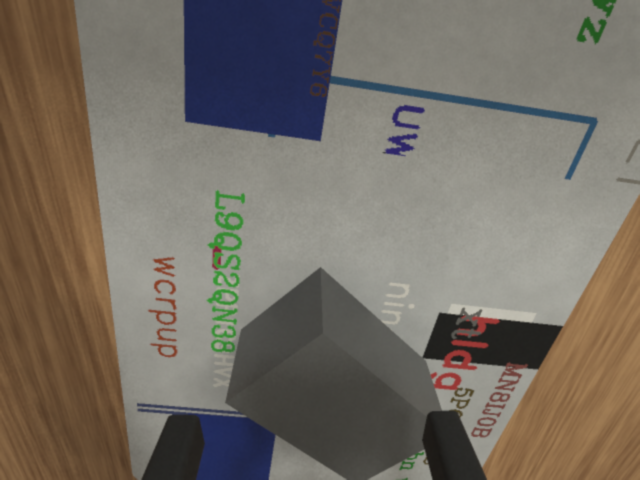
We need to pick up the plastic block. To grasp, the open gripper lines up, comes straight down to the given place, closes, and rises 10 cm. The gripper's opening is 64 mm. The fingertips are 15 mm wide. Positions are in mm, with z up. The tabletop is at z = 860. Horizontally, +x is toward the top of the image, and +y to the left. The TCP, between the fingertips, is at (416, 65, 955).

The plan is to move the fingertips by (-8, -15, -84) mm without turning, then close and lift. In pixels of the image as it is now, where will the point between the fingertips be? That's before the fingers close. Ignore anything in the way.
(345, 281)

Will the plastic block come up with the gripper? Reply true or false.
false

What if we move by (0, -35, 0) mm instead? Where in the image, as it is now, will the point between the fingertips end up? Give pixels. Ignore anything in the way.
(434, 427)
